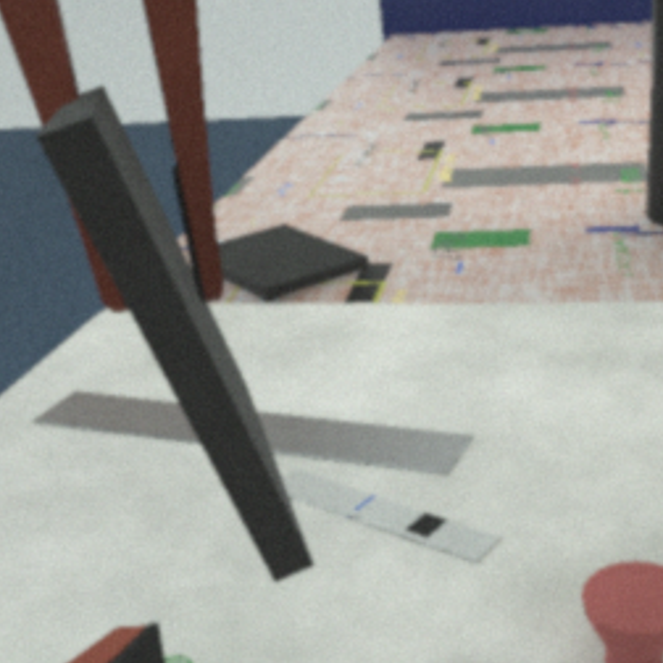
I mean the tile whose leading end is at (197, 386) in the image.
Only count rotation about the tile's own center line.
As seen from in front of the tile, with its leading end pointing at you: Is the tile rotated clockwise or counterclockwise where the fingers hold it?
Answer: counterclockwise
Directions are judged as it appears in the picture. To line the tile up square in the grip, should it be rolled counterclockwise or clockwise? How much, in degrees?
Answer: clockwise, 15 deg
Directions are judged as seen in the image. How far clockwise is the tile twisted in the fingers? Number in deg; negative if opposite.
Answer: -15
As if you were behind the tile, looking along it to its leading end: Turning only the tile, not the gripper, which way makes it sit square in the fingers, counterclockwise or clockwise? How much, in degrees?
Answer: counterclockwise, 15 deg
